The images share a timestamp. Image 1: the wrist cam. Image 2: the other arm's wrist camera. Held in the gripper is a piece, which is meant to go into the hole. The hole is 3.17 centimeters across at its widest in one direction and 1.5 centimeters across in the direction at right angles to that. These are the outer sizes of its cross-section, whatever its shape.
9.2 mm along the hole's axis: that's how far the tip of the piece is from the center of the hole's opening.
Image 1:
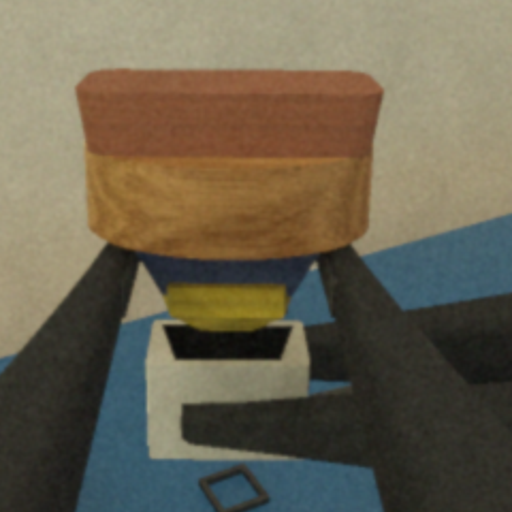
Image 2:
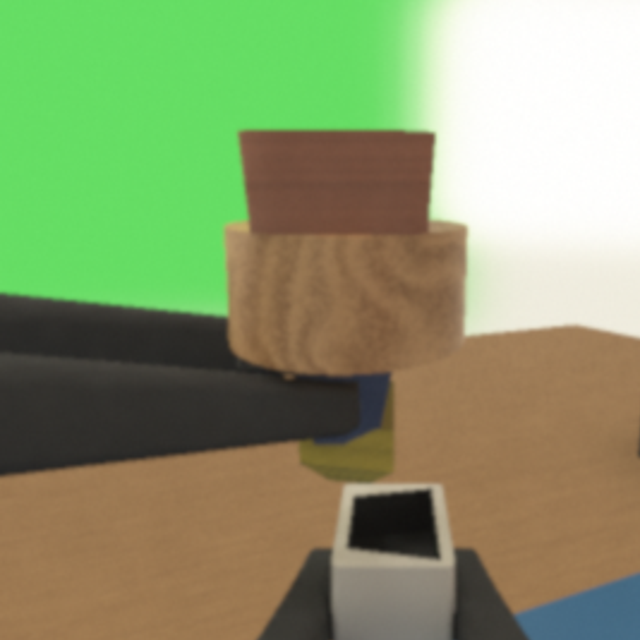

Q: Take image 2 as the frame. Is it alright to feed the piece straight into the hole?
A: Not yet. Move the piece 7 mm right. Then guide it straight in.
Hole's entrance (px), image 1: (227, 341)
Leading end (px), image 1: (226, 322)
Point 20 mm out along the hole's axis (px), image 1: (227, 261)
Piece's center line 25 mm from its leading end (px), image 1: (227, 213)
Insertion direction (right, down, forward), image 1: [0.00, 0.97, 0.26]
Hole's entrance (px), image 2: (393, 520)
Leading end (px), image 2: (350, 469)
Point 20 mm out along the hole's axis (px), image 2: (393, 408)
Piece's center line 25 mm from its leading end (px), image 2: (349, 324)
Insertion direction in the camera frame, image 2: [0.00, 0.96, 0.27]
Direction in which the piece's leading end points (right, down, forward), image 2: [-0.01, 0.96, 0.28]
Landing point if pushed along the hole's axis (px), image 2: (351, 519)
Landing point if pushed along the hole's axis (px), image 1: (226, 359)
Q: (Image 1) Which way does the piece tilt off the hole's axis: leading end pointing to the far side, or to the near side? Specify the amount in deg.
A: 0 degrees
